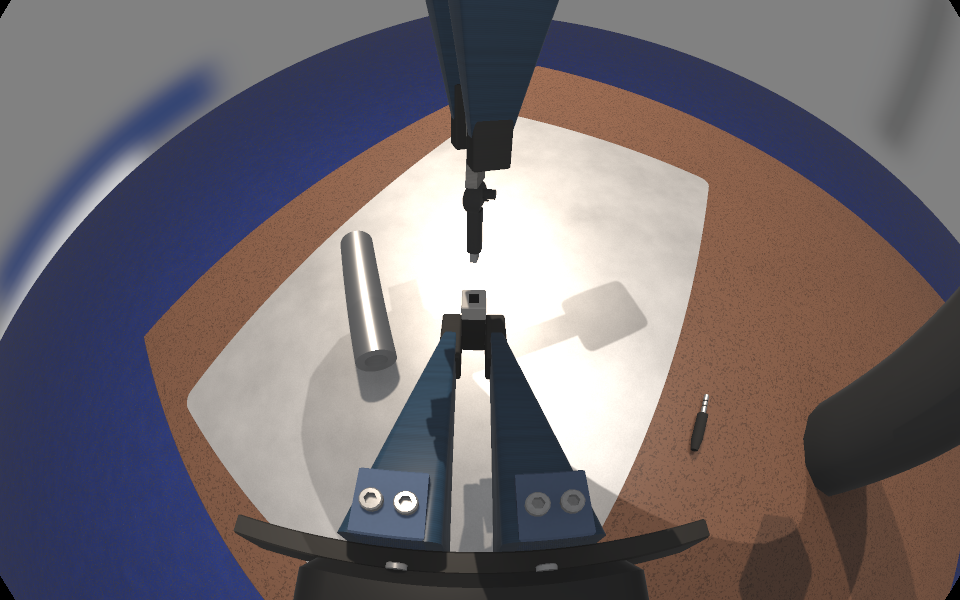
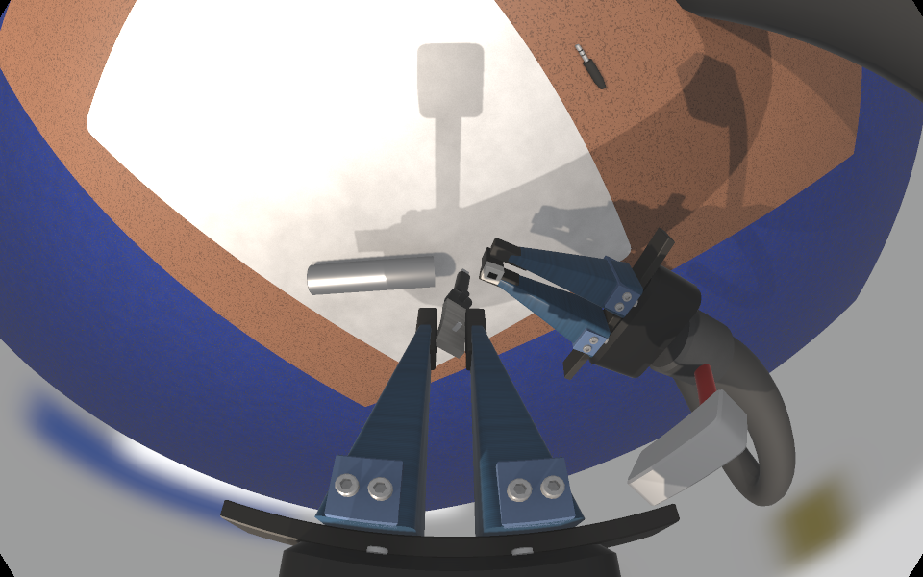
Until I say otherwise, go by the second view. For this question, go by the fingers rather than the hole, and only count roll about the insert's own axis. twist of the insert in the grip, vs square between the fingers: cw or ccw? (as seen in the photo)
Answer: cw

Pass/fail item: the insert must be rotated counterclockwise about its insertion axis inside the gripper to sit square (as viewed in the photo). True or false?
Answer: True

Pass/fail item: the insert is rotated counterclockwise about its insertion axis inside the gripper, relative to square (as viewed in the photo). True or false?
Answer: False

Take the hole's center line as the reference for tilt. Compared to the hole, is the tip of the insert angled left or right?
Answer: Right.

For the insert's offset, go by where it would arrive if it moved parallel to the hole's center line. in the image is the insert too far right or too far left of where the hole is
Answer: too far left

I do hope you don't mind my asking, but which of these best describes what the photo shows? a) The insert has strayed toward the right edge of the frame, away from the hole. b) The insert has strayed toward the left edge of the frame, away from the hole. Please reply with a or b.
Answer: b

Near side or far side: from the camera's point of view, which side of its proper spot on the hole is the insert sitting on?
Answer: Near side

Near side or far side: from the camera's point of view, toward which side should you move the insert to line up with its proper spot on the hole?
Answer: Far side

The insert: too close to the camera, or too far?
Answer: Too close
